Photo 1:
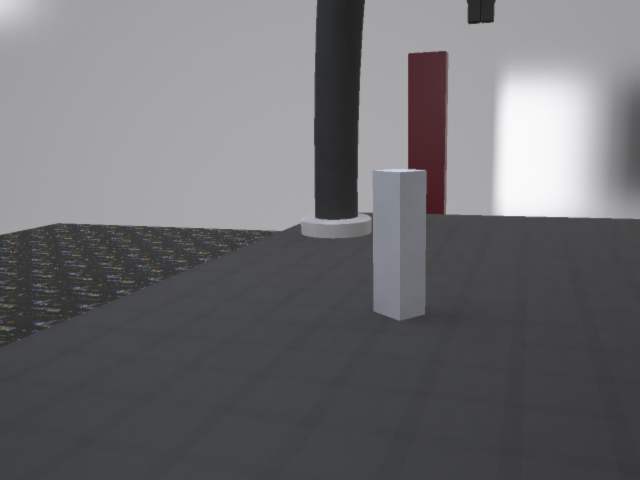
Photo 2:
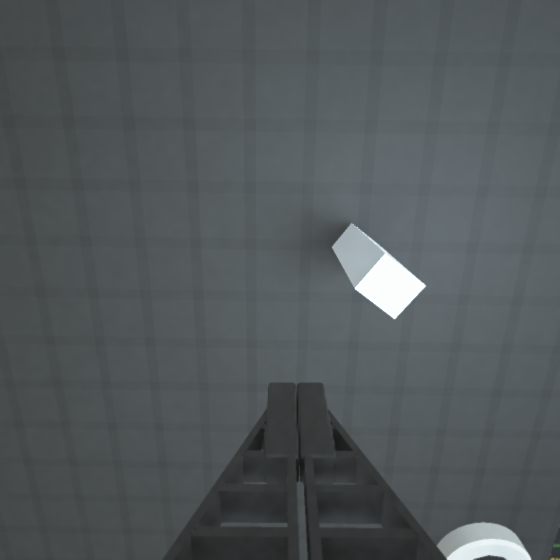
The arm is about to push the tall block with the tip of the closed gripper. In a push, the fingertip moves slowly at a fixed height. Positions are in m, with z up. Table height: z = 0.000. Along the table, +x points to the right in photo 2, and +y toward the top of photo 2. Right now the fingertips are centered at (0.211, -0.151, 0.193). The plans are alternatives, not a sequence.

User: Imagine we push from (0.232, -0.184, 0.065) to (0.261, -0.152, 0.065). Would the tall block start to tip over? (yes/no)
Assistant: yes

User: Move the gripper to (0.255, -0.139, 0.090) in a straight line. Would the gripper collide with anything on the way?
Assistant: Yes

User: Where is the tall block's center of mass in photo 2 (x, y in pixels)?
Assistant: (369, 262)

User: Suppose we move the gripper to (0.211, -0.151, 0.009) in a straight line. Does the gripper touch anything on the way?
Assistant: Yes
